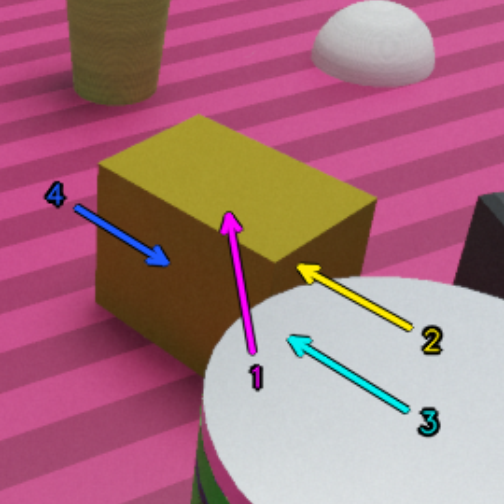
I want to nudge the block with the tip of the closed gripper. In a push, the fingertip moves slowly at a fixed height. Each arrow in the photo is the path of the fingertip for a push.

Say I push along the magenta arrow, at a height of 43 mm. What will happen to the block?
It slides, and turns counterclockwise by about 30° (seen from above).
